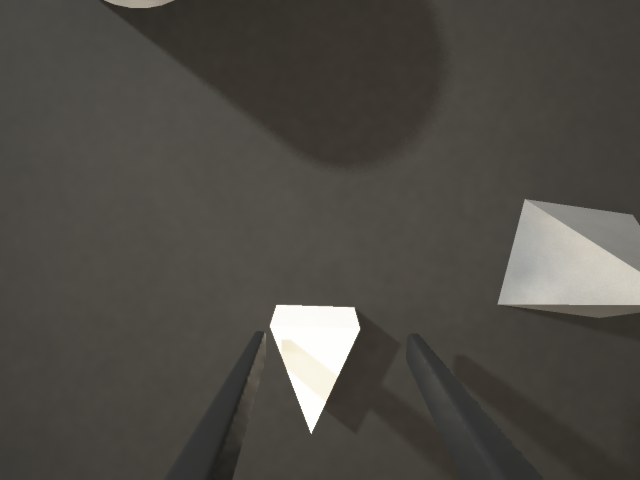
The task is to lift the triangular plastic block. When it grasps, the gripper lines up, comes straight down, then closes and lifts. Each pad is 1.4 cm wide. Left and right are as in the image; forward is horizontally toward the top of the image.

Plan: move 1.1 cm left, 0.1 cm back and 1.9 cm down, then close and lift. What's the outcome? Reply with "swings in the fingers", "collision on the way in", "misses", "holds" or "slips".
holds
